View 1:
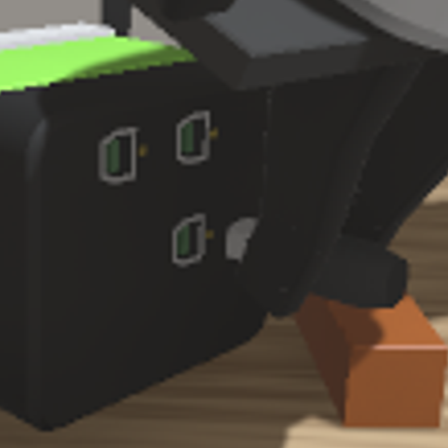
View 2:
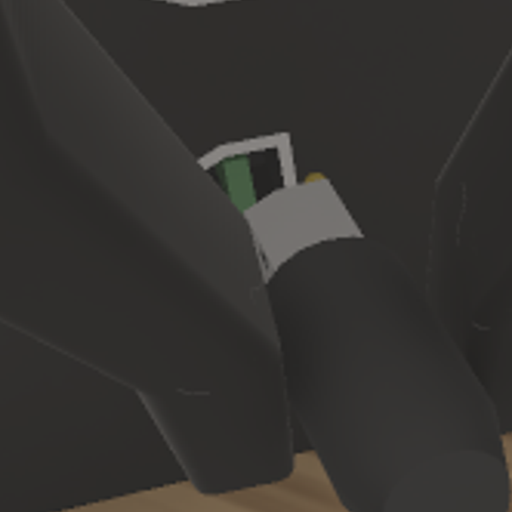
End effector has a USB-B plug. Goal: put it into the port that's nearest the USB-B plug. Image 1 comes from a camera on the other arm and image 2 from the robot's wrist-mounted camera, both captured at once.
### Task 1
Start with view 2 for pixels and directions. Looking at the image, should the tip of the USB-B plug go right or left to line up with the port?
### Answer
left
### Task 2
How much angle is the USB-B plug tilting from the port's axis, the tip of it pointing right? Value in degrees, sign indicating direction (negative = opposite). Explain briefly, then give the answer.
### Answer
Tip at (290,229)
30 mm back along its center line: (413,446)
If it were straight, that would be at (381,456)
The difference has a component of 32.7 px right
At about 14.13 px/mm, that's 32.7 / 14.13 = 2.3 mm
Its rear end leans asin(2.3 / 30) = 4° that way, so its tip points left
=> -4
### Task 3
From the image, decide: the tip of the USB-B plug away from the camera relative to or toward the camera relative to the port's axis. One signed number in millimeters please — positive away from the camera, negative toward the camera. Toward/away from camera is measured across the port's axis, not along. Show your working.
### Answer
View 2: tip at (290,229), port at (243,196)
View 1: tip at (235,239), port at (188,241)
Let g be the gap along the axis, d the offset away from view 2's camera, and s the offset to the right in view 2
s ≈ 2.8 mm
In view 2 it looks 3.7 mm out along the axis: 0.52 g + 0.85 d - 0.02 s = 3.7
In view 1 it looks 9.3 mm out along the axis: 0.79 g + 0.35 d + 0.51 s = 9.3
Solving: g = 11.0 mm, d = -2.3 mm
=> -2.3
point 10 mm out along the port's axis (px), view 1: (223,253)
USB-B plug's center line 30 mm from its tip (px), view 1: (364,274)
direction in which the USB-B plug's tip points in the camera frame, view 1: [-0.76, -0.20, 0.62]
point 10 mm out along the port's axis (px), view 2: (266,257)
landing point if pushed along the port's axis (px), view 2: (263,162)
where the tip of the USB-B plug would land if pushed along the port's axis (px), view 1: (195,226)
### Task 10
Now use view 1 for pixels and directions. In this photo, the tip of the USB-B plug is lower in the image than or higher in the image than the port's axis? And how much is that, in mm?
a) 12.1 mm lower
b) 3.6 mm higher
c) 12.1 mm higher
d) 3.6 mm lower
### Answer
b
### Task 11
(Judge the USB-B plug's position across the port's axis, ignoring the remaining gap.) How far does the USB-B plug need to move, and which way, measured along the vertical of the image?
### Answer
3.6 mm toward the bottom
